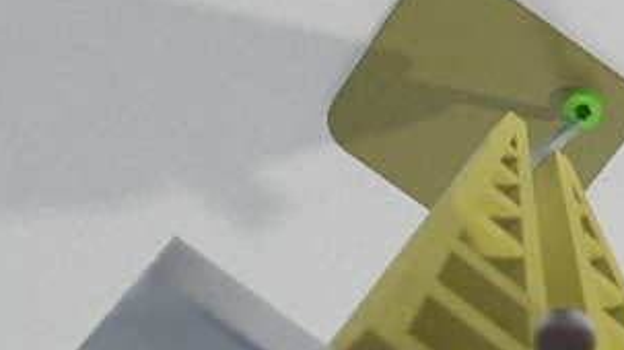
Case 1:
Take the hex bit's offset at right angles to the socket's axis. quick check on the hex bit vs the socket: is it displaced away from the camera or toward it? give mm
away from the camera, 3.6 mm

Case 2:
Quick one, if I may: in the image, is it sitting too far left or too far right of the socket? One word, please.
left

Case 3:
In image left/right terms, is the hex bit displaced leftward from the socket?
Yes

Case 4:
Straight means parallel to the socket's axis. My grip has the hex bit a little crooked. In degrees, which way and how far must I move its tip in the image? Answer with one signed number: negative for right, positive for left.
10°

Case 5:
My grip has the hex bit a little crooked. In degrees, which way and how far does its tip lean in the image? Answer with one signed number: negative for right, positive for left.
-10°

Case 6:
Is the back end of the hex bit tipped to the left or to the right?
left

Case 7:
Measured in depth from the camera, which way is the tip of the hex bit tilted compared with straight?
Away from the camera

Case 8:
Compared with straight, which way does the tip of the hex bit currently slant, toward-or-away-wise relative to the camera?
Away from the camera
